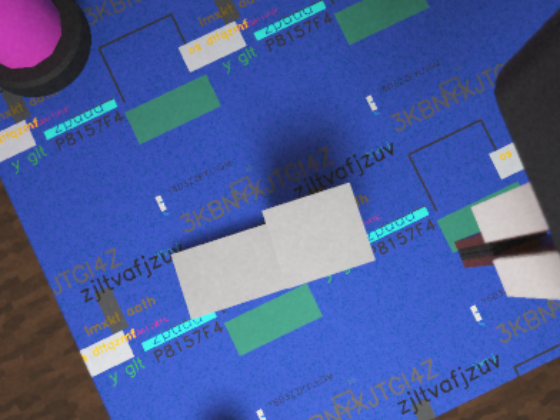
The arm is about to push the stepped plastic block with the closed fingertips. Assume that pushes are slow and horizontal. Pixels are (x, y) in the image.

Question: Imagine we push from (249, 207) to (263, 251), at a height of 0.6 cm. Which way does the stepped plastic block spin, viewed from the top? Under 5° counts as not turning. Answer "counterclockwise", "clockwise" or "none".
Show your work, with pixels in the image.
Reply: In the image, it goes mostly down.
The center of mass is at (301, 246).
The push's line passes left of the center of mass.
Pushing down, left of the center of mass, turns it counterclockwise.
Answer: counterclockwise
